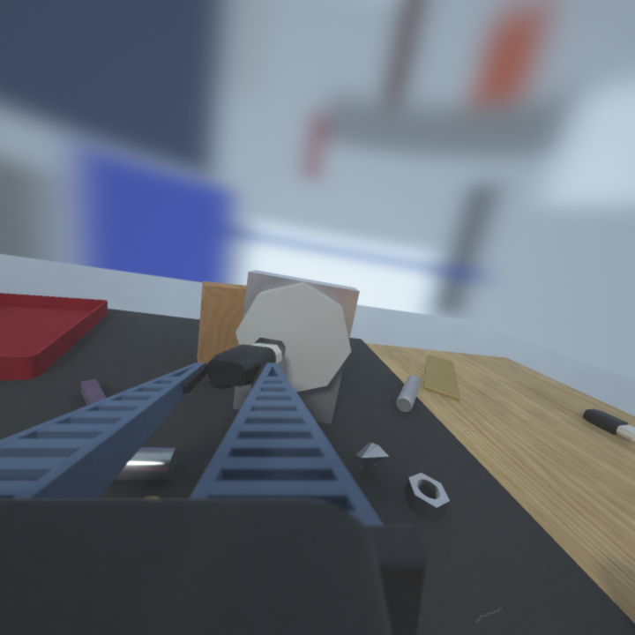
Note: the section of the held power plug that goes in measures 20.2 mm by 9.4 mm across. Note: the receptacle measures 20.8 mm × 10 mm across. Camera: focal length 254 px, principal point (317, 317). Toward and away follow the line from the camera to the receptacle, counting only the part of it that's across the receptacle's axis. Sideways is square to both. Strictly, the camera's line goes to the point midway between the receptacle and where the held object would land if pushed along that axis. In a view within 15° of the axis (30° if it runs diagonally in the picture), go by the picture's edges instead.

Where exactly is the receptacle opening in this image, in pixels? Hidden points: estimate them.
(270, 346)
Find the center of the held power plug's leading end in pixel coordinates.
(266, 351)
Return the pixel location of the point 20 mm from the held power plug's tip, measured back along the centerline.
(248, 361)
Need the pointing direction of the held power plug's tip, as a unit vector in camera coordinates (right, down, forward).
[0.32, -0.14, 0.94]
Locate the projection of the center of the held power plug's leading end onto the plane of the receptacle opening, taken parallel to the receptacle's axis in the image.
(270, 344)
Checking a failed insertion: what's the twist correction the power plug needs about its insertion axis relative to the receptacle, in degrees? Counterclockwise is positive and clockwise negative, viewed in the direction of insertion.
-10°
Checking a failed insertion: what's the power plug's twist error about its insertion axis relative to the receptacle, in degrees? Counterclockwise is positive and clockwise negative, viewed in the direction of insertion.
10°
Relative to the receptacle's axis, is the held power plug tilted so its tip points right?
Yes
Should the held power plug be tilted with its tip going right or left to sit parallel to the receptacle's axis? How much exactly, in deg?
19 degrees left
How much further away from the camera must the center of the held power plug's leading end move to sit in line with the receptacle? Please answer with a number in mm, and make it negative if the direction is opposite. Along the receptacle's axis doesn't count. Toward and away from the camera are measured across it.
+0.9
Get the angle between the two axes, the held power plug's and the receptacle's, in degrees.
19
